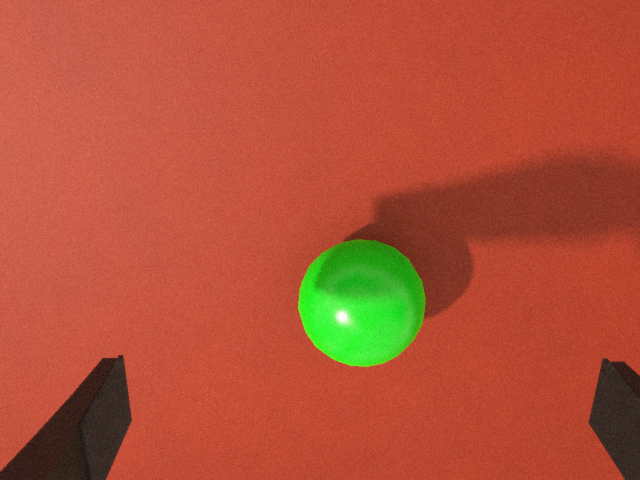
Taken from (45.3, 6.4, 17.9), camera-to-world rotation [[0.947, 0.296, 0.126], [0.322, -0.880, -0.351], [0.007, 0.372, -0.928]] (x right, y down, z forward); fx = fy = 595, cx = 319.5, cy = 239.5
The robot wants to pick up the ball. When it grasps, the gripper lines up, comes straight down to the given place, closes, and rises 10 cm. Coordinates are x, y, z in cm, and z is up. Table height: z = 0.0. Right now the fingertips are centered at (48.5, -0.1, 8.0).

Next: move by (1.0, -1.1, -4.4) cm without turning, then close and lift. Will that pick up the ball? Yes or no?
No

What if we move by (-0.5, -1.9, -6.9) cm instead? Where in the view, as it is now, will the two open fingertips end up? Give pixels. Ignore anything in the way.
(164, 299) and (457, 302)

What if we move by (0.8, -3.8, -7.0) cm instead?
(190, 358) and (469, 360)

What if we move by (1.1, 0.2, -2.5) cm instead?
(205, 328) and (593, 330)

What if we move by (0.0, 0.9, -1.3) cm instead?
(154, 318) and (588, 321)
